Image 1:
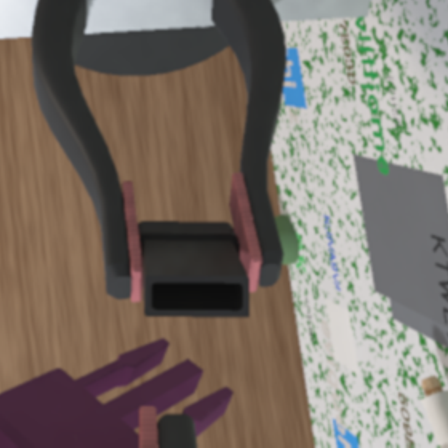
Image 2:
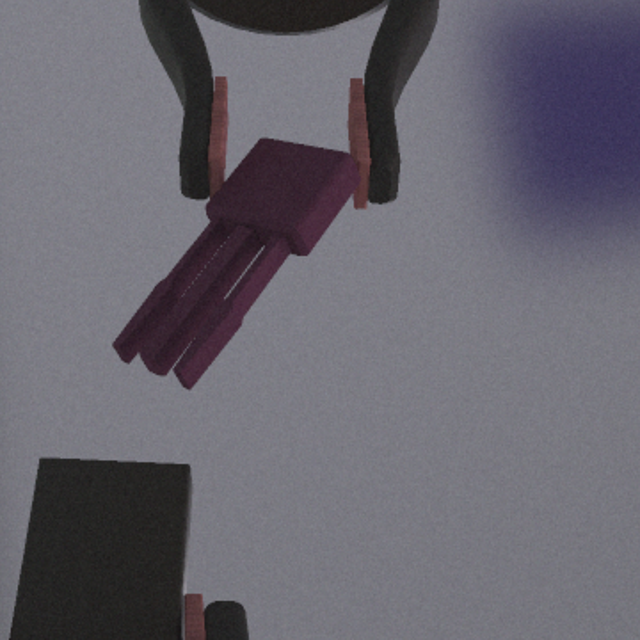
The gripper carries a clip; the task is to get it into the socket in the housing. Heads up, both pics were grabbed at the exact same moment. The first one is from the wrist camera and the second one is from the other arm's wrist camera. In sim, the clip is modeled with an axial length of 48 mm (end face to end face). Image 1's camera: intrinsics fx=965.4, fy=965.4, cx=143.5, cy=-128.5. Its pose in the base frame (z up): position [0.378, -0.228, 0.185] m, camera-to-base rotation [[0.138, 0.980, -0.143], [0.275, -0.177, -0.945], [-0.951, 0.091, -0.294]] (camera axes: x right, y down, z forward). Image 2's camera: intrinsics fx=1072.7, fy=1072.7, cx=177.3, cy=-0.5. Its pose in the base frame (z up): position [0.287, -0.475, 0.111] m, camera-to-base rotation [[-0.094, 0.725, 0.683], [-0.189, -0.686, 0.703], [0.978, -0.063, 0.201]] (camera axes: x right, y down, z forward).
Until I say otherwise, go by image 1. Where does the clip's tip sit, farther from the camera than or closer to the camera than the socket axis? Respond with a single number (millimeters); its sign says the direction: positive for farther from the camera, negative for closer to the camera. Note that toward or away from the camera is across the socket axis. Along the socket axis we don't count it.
6.8

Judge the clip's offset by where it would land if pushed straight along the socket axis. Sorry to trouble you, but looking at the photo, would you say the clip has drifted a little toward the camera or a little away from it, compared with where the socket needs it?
away
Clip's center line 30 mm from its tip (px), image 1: x=95, y=430

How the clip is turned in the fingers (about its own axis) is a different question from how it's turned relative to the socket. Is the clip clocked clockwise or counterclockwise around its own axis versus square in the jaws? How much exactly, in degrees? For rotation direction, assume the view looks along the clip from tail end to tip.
Clockwise, 25°
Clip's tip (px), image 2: x=150, y=366
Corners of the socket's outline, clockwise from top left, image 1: x=151, y=282, x=243, y=282, x=243, y=310, x=150, y=309
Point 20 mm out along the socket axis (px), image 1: x=205, y=329
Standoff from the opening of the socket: 19.6 mm

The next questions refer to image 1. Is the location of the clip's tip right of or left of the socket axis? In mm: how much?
Left, 3.8 mm

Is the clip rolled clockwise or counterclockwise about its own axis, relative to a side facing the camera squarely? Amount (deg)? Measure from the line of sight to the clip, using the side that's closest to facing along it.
Counterclockwise, 33°
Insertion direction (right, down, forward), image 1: [-0.02, 0.15, 0.99]
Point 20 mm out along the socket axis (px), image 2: x=132, y=338
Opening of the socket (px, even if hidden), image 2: x=116, y=473

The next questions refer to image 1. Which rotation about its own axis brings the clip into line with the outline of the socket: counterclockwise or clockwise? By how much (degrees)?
Counterclockwise, 24°

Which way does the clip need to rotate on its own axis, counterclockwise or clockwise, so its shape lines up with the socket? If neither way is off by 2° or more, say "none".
Counterclockwise

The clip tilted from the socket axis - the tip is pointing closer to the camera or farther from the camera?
Farther

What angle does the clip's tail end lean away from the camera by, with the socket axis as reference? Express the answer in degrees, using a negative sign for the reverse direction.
-10
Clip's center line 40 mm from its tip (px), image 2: x=288, y=185
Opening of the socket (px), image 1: x=197, y=296
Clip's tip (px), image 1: x=192, y=374
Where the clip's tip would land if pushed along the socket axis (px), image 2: x=137, y=497
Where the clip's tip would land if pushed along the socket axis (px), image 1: x=185, y=337
